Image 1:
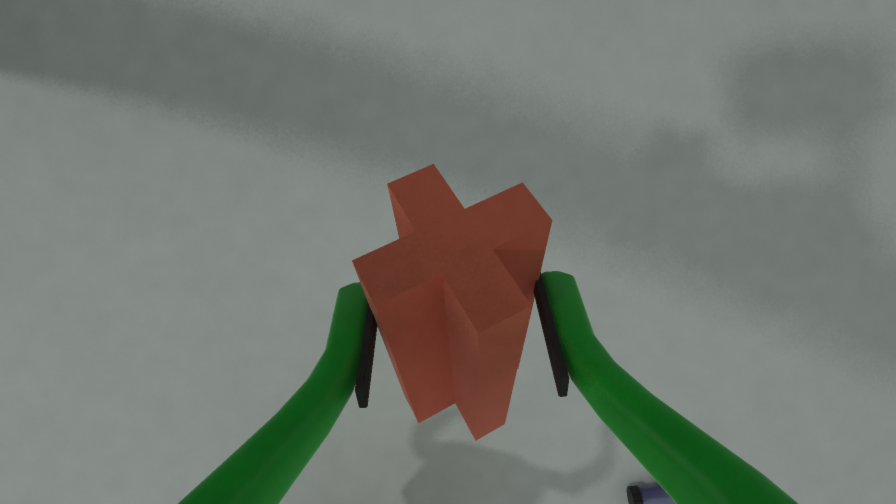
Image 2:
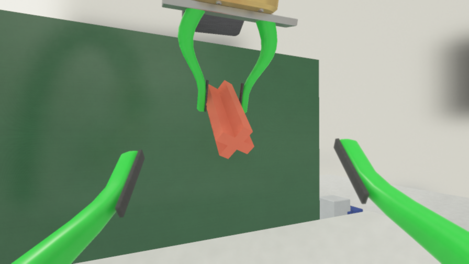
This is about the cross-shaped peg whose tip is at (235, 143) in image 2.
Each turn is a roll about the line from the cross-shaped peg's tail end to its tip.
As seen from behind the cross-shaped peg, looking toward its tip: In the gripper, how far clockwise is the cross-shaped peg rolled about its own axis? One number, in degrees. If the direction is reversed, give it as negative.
-26

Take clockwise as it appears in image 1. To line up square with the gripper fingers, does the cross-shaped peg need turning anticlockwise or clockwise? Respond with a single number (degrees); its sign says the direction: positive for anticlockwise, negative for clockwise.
-26

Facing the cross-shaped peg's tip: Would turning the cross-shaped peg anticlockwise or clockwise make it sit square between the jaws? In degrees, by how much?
Anticlockwise, 26°
